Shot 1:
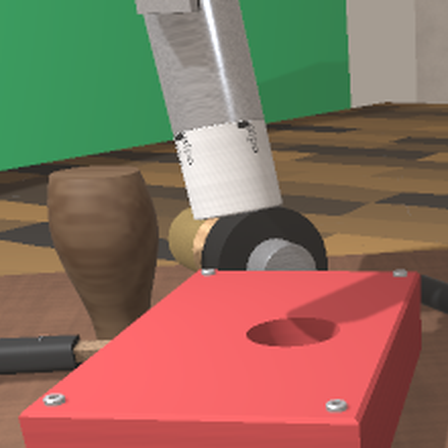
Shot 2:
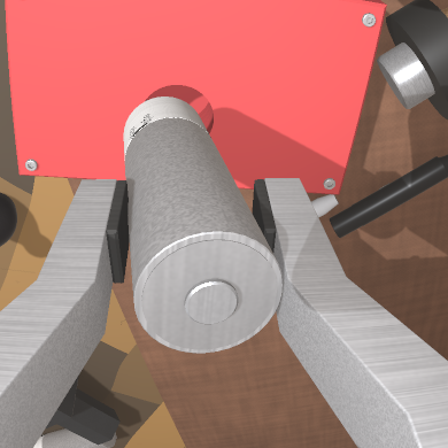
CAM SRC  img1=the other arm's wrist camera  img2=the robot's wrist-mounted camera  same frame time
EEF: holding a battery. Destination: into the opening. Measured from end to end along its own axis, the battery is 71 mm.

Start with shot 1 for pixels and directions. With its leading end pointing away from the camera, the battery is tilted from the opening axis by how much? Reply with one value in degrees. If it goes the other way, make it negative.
-9.5

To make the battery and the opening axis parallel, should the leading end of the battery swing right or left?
left

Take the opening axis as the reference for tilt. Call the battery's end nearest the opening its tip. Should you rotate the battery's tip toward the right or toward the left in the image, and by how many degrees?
Toward the left, 7.3°

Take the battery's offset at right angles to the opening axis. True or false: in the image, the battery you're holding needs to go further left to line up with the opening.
False

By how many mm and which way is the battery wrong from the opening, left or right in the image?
10.3 mm left
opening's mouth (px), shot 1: (293, 331)
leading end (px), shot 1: (239, 213)
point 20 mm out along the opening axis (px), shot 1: (286, 252)
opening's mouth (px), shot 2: (176, 118)
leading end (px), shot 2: (163, 135)
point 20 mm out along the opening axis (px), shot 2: (175, 149)
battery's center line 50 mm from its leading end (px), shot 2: (190, 228)
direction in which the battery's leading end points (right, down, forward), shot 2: [-0.17, -0.42, 0.89]
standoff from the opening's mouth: 30.0 mm
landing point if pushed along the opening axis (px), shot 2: (168, 90)
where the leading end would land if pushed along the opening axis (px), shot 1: (252, 335)

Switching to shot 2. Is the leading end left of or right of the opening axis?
left

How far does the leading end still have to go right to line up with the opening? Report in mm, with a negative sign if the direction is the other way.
+3.4
